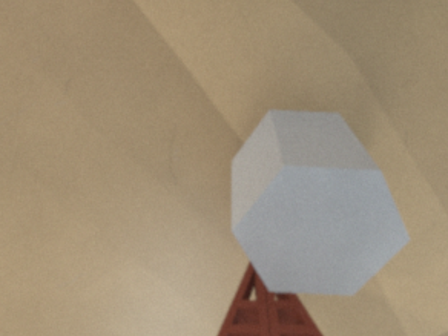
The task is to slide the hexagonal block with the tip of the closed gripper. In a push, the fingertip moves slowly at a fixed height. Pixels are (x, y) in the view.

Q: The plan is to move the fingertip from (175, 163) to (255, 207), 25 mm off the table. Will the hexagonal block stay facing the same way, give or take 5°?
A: No
